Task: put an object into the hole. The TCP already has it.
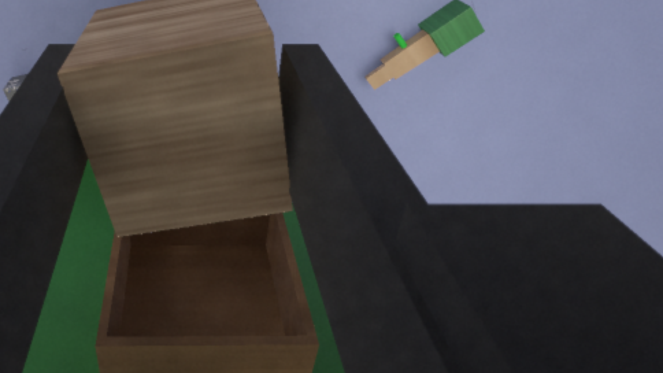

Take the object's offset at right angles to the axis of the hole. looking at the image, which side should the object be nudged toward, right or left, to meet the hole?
right
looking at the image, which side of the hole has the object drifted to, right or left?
left
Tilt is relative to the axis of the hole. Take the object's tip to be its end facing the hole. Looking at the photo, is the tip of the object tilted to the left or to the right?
To the right.
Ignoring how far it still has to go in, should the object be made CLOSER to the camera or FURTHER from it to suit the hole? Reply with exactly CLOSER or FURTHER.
CLOSER
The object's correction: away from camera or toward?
Toward the camera.
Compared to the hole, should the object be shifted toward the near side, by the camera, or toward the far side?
Toward the near side, 10 mm.
